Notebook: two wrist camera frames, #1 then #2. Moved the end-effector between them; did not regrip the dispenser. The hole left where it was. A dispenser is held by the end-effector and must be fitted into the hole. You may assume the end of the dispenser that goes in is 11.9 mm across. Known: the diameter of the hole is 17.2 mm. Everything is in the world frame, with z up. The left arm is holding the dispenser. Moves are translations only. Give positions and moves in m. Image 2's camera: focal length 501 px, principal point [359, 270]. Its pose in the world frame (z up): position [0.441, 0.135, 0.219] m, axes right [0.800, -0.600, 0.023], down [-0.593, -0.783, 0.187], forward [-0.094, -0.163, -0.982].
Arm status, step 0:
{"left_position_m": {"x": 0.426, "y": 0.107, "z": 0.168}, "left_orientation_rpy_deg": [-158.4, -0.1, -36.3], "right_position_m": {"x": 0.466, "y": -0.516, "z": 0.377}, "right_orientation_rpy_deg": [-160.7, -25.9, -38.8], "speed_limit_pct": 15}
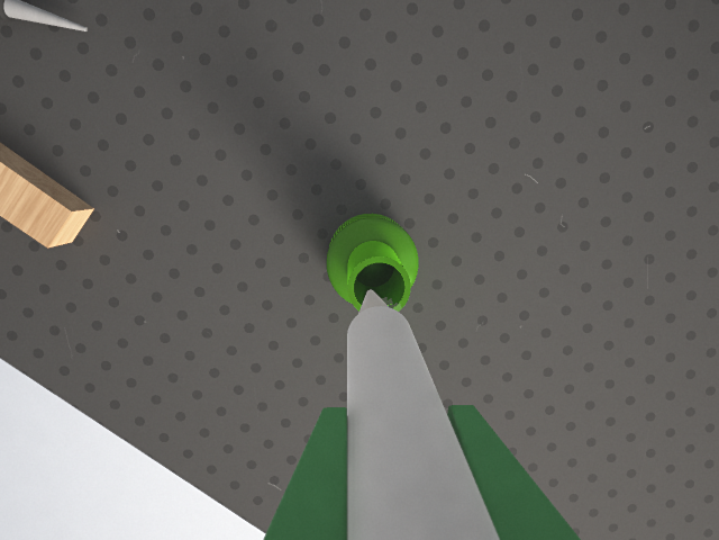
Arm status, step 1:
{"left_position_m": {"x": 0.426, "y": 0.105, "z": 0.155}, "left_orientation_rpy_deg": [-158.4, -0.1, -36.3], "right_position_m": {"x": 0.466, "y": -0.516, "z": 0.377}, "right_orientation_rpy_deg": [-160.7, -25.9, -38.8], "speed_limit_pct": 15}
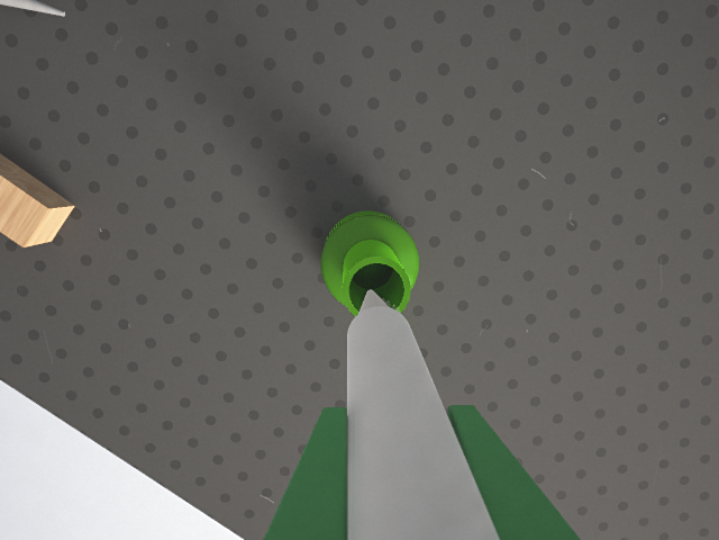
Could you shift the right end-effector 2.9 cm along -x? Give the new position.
{"x": 0.437, "y": -0.516, "z": 0.377}
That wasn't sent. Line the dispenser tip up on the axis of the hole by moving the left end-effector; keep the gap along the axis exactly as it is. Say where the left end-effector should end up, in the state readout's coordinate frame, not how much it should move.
{"x": 0.427, "y": 0.103, "z": 0.155}
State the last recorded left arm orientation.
[-158.4, -0.1, -36.3]
